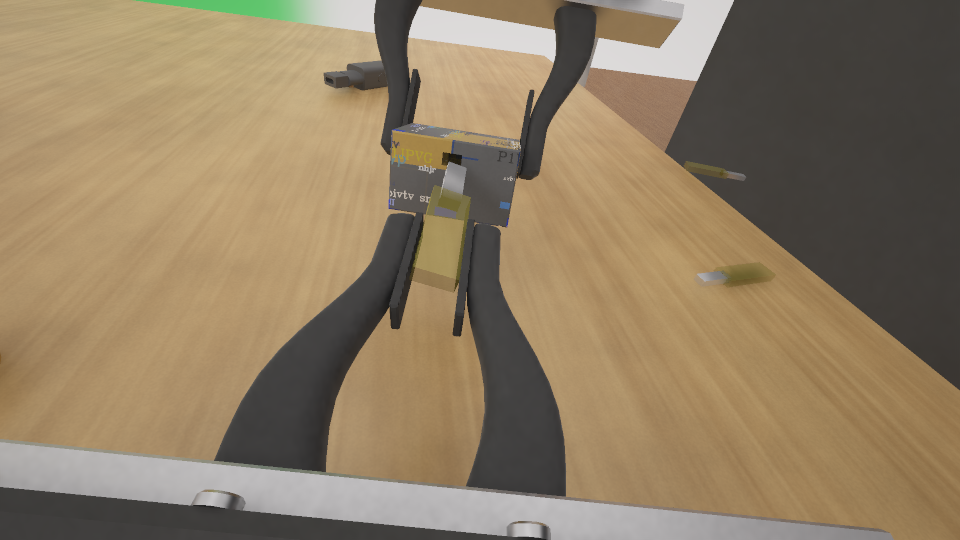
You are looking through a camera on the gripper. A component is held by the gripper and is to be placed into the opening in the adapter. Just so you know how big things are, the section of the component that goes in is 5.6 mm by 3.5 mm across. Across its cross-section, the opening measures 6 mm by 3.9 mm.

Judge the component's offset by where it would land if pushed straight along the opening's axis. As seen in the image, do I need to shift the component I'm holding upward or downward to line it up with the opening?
upward
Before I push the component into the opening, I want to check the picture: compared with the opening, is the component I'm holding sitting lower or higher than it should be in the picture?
lower
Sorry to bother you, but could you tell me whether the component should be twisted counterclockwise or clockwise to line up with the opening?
Counterclockwise
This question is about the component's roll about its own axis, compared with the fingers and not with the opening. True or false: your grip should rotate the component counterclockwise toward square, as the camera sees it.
True
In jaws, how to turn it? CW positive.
-14°
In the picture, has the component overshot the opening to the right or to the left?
It has overshot to the right.
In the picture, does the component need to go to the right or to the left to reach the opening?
It needs to go to the left.
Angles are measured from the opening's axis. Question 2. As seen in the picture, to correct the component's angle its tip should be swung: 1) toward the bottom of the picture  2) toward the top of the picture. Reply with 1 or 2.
1
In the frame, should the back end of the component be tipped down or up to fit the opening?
up
